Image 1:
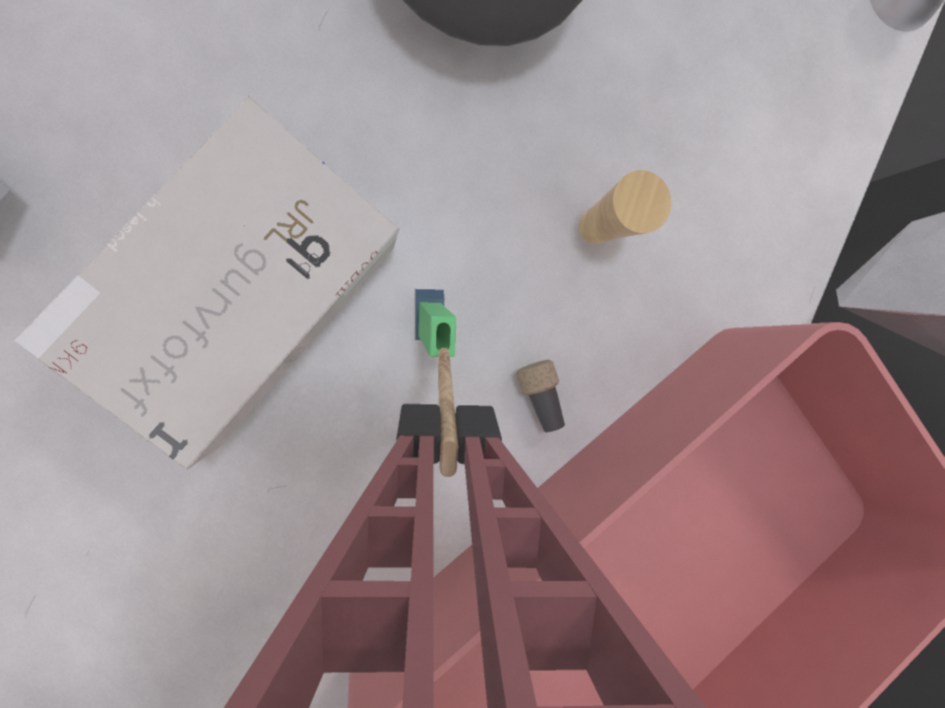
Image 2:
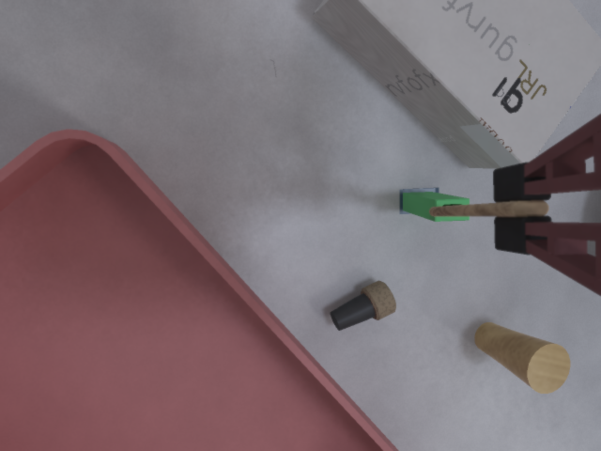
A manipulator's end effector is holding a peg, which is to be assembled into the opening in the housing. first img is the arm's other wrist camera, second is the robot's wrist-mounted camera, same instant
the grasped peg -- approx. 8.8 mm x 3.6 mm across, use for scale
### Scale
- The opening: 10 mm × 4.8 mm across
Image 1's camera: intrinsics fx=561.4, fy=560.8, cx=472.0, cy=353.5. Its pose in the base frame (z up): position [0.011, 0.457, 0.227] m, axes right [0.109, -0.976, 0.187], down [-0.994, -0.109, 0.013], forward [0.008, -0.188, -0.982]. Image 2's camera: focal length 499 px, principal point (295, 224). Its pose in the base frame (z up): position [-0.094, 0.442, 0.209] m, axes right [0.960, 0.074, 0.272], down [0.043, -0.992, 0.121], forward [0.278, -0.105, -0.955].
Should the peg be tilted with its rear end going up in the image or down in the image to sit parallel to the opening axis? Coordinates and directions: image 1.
Up
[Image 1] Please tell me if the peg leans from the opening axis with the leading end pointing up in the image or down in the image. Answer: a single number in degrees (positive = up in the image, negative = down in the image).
4.2
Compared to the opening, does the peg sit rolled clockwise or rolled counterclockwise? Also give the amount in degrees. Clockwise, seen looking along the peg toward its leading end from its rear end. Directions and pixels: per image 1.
0.0°
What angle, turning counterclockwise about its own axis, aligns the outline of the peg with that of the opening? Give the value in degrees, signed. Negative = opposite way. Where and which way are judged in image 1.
0.0
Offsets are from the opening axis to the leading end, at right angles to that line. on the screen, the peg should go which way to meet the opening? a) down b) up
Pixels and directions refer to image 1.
b
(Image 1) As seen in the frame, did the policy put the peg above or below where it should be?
Below
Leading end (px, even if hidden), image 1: (443, 360)
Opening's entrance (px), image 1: (443, 337)
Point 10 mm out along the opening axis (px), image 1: (447, 342)
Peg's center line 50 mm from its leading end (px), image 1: (446, 420)
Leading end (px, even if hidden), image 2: (440, 211)
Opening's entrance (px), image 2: (452, 210)
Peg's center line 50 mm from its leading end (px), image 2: (495, 209)
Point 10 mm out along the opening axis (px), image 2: (463, 213)
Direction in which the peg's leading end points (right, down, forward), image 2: [0.00, -0.02, 1.00]
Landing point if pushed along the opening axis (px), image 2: (435, 209)
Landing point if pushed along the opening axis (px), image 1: (441, 357)
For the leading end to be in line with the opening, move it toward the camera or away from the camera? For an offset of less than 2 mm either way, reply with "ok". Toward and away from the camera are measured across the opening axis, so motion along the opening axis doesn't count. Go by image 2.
Away
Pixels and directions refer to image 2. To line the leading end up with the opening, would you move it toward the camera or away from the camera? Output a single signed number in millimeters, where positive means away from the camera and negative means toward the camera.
6.6
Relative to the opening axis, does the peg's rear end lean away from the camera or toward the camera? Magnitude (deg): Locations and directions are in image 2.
Toward, 6.2°
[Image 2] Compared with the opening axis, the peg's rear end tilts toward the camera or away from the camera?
Toward
